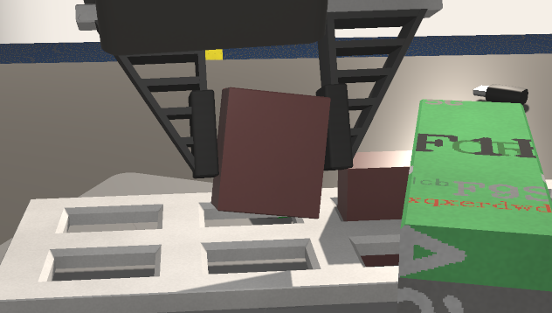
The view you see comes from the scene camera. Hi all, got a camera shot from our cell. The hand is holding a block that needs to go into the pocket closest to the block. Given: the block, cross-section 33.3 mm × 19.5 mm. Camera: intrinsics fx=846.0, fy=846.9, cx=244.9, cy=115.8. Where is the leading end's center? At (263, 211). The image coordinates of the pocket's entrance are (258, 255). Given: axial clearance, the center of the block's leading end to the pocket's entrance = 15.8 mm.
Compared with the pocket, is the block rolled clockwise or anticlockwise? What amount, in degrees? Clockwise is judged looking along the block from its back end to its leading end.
4° anticlockwise
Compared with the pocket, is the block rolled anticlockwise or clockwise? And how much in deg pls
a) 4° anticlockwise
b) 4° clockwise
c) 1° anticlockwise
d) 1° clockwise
a
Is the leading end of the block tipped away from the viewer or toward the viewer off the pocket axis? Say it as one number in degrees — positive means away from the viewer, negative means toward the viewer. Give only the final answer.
-16
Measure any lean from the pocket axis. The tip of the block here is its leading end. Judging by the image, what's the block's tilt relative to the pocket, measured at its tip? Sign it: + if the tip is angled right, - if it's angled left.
-6°
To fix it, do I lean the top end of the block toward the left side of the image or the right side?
Left side
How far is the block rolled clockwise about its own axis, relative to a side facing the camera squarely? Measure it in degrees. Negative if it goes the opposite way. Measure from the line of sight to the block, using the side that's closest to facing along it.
-10
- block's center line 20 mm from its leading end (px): (269, 151)
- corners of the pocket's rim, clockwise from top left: (206, 244), (305, 240), (314, 266), (208, 271)
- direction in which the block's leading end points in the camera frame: [-0.10, 1.00, 0.00]
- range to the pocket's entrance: 29.0 cm
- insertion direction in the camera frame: [0.01, 0.96, 0.27]
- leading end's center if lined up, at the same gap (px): (258, 211)
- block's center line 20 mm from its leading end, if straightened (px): (263, 154)
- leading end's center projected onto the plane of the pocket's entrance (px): (263, 255)
